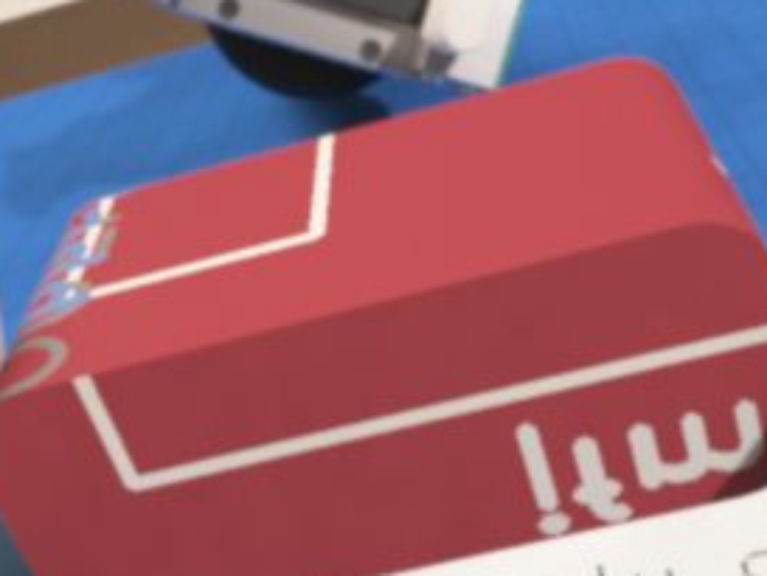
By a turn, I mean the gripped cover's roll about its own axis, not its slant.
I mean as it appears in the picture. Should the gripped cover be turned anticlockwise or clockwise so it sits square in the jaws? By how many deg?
clockwise, 16°
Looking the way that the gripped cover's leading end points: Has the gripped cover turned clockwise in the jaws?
no
